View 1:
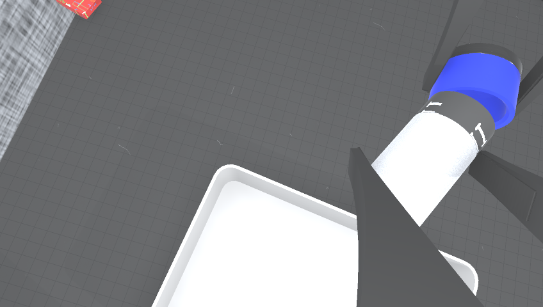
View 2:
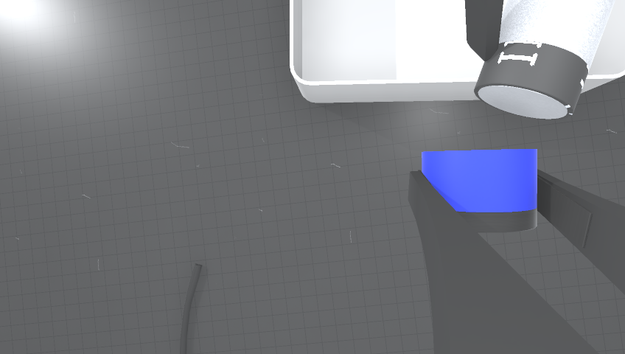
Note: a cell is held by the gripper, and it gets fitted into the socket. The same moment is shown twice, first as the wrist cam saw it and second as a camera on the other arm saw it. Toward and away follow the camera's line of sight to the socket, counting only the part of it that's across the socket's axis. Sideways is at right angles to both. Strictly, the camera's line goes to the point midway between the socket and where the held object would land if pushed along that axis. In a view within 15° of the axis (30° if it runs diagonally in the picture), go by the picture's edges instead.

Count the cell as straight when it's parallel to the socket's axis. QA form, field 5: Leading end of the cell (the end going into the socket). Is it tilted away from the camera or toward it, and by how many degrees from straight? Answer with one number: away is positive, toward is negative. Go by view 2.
-11.5°

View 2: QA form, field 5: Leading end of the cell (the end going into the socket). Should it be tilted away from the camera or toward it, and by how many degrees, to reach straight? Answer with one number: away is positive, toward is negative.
11.5°

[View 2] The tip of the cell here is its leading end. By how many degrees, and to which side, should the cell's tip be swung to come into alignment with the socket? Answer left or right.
18.8 degrees, right

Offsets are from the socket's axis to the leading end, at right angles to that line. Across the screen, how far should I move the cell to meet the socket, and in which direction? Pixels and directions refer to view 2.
15 mm to the left

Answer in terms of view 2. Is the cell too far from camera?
No
